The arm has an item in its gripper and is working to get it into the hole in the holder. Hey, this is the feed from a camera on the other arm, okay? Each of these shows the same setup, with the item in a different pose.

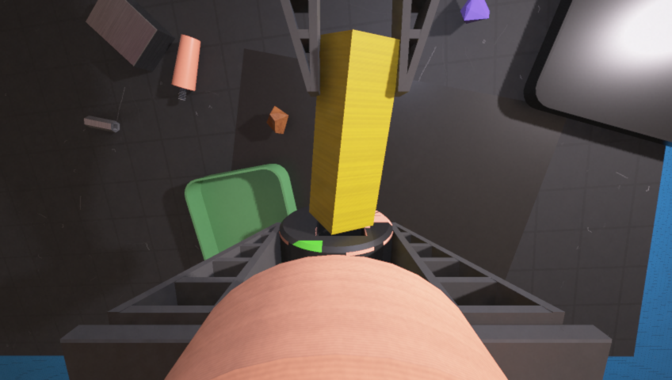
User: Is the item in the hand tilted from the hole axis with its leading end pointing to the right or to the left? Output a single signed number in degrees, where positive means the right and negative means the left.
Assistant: -5

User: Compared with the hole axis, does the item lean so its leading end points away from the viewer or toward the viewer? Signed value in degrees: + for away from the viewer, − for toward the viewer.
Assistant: 4
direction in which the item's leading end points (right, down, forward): [-0.09, 0.92, 0.37]
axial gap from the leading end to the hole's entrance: 3 mm

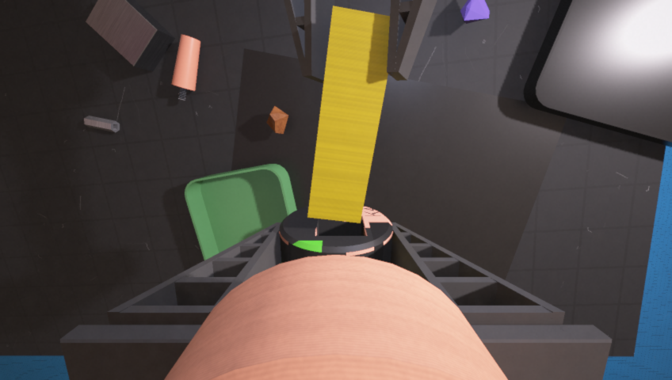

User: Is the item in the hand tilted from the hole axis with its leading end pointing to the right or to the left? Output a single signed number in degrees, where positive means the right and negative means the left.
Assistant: -8

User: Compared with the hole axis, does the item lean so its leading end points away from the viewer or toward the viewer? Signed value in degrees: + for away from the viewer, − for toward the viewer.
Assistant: 1
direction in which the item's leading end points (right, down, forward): [-0.14, 0.94, 0.31]
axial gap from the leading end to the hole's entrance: 10 mm

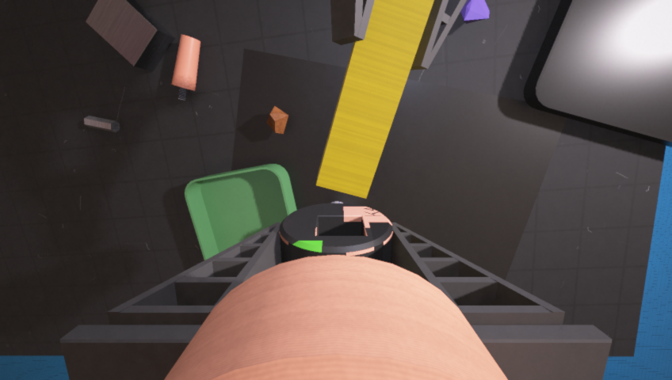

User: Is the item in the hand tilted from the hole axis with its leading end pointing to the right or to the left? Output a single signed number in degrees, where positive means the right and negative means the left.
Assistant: -16

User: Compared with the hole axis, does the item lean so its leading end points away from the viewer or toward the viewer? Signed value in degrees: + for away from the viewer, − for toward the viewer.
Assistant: 1
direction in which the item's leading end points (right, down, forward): [-0.27, 0.91, 0.31]
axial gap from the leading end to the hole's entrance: 21 mm

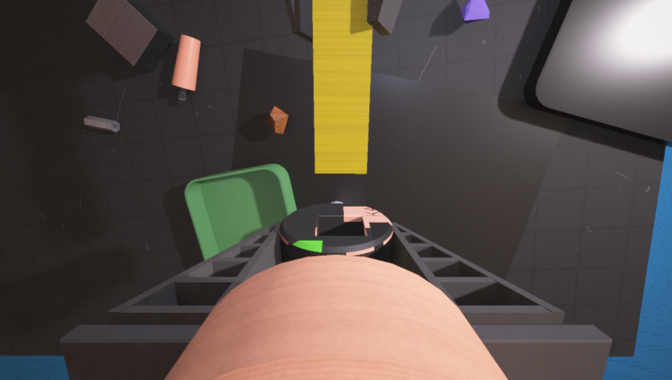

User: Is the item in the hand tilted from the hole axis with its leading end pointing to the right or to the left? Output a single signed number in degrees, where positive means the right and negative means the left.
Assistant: 0

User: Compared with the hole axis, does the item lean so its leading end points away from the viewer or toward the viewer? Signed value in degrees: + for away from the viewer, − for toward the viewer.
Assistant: -1
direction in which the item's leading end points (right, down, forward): [-0.01, 0.96, 0.29]
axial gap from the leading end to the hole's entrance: 28 mm

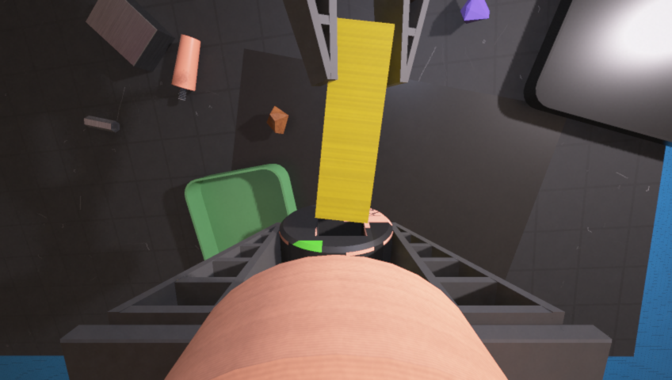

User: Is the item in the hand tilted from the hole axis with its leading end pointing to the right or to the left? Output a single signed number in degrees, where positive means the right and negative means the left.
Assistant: -6

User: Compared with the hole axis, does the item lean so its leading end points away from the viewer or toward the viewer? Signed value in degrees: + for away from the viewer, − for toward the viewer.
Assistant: -6
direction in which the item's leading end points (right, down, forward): [-0.11, 0.97, 0.20]
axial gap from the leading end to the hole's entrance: 8 mm

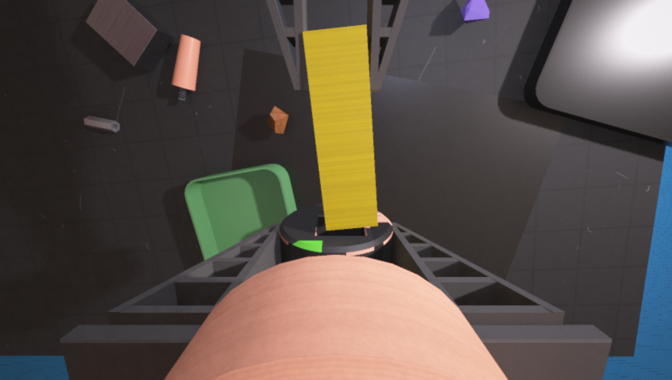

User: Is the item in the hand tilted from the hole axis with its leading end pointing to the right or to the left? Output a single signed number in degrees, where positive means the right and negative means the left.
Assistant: 6
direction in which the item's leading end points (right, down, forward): [0.10, 0.95, 0.30]
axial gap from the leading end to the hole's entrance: 5 mm

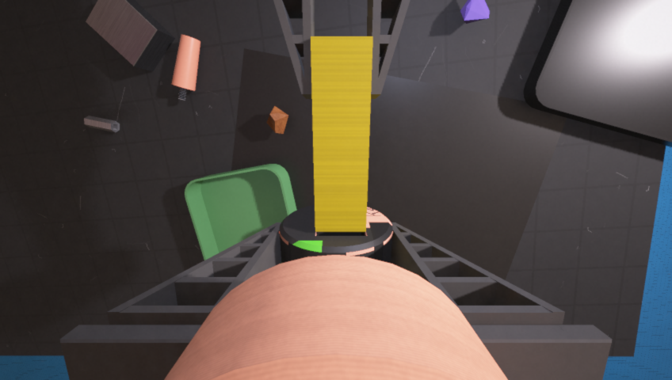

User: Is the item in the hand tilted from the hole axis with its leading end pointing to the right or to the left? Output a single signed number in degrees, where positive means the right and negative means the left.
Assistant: 0

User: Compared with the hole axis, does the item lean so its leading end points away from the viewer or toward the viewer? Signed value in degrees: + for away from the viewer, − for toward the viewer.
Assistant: 0
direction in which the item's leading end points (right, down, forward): [0.00, 0.95, 0.30]
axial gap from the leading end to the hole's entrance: 2 mm

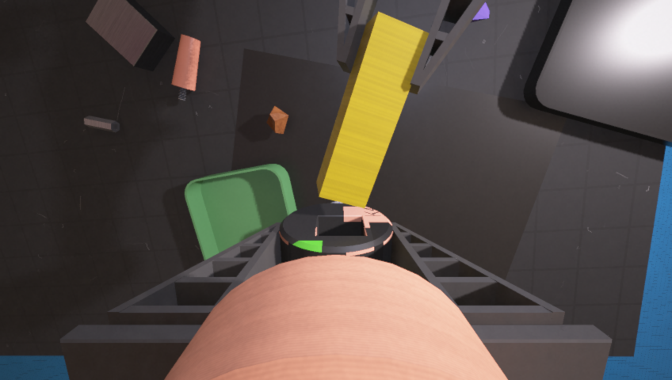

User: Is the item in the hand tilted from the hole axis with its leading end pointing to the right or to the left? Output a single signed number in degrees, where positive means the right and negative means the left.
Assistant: -18

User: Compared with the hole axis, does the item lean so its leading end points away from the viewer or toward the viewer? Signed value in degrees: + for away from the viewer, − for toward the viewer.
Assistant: 0
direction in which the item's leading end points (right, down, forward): [-0.31, 0.91, 0.28]
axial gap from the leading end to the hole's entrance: 13 mm
